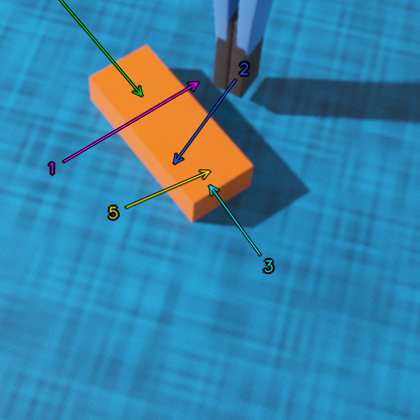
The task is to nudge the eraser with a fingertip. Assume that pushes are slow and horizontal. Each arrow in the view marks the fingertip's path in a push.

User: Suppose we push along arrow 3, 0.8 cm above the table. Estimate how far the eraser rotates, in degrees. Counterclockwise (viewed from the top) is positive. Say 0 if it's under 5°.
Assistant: 0
